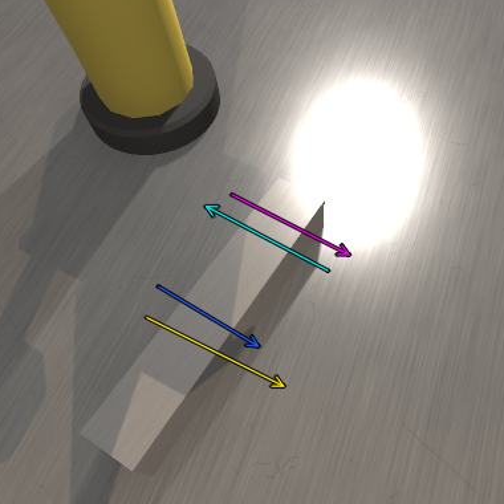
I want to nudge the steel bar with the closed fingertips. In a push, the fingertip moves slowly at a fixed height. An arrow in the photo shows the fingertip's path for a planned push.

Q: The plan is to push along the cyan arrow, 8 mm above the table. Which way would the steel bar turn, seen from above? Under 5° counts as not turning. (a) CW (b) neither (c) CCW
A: c
